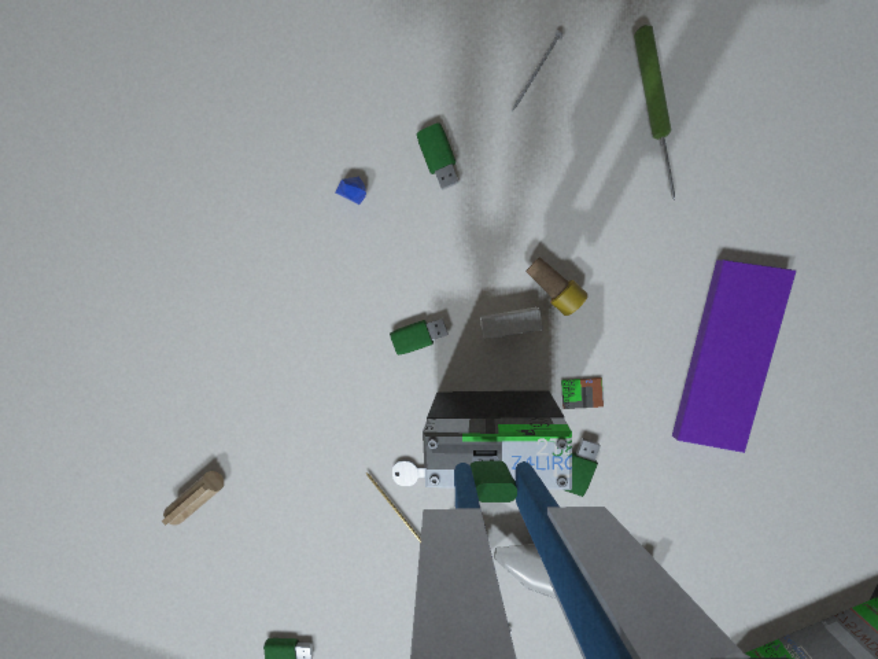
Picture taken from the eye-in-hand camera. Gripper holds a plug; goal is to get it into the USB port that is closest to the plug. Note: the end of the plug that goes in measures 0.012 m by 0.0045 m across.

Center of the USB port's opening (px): [485, 454]
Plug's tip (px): [484, 460]
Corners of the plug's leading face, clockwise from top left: [472, 456], [496, 455], [497, 465], [472, 465]
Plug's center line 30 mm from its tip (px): [493, 484]
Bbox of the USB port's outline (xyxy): [473, 450, 497, 459]
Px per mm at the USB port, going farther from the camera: 1.9
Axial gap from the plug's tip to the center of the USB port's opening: 0.0083 m
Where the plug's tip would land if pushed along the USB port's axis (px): [484, 453]
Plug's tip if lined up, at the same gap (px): [485, 462]
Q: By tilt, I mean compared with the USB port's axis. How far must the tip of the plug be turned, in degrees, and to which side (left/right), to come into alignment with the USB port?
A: 6.5 degrees, right
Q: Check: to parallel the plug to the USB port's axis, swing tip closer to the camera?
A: Yes
